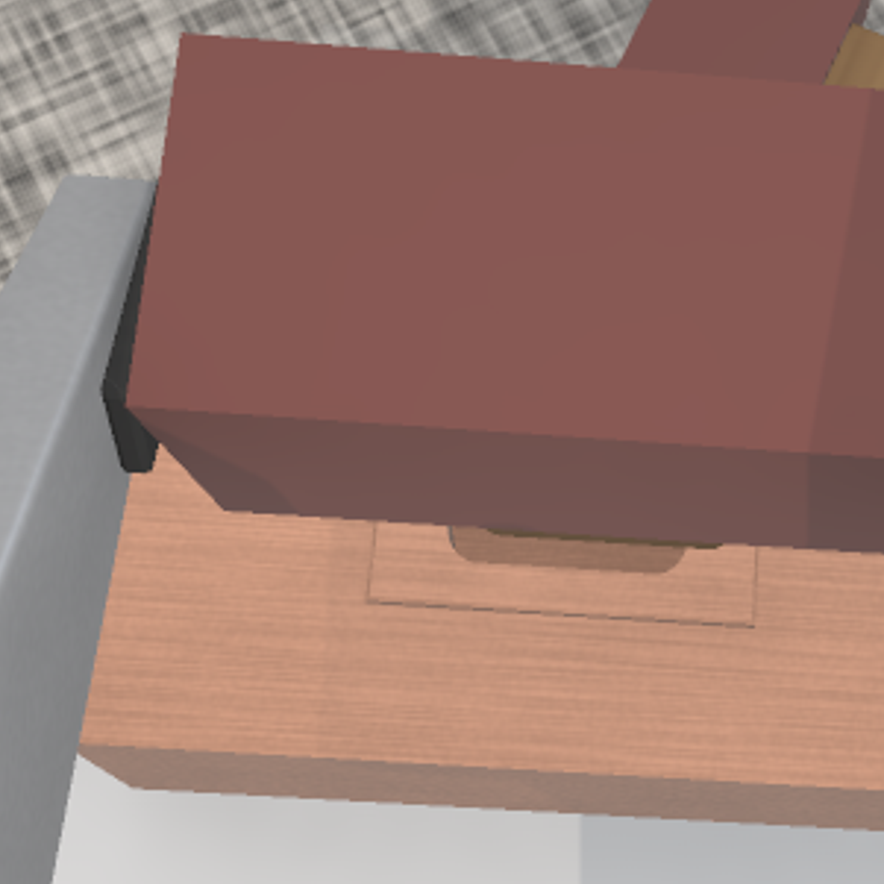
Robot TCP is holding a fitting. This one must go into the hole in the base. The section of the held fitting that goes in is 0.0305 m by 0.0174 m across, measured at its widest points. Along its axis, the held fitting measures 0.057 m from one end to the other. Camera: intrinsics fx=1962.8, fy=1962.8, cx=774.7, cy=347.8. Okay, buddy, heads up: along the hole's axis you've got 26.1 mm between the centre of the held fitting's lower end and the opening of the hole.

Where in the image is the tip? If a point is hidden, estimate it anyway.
x=612, y=451
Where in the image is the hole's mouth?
x=572, y=486
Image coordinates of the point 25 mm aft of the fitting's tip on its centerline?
x=613, y=381
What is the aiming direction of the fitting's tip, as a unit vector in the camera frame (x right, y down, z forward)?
[-0.08, 0.28, 0.96]
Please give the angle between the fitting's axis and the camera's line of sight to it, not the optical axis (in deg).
13
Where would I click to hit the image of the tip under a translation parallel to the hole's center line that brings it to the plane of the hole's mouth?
x=607, y=525
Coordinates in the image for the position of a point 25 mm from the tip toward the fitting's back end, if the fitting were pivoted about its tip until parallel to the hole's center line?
x=617, y=360
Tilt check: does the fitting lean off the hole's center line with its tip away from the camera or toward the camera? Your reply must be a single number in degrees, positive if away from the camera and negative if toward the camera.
4
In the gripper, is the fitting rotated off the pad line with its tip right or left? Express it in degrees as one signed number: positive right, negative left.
1
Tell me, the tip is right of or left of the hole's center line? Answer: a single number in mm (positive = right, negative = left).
4
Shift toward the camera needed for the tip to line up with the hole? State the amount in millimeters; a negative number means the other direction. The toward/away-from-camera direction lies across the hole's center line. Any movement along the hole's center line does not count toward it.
-4
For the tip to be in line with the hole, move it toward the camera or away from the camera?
away
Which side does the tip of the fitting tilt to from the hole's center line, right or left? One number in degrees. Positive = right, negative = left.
1
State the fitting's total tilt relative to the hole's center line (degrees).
4
